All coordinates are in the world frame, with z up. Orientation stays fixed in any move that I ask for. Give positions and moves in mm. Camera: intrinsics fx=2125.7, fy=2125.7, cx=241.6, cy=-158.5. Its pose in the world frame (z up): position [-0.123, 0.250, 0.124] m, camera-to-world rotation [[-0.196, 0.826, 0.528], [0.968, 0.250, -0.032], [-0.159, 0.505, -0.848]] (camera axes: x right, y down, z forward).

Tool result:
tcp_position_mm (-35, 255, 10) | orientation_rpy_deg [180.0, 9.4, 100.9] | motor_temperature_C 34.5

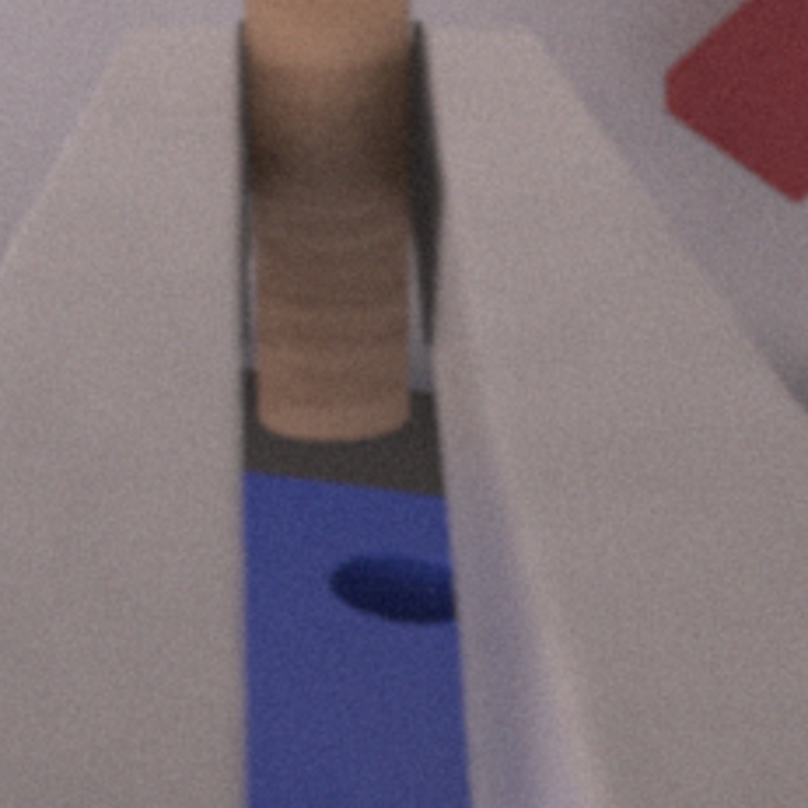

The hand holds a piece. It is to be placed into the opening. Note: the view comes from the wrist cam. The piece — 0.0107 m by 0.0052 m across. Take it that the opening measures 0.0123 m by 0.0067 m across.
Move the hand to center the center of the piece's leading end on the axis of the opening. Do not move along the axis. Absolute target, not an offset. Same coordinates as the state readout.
(-36, 261, 3)
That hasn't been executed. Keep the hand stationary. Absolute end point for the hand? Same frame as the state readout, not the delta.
(-35, 255, 10)
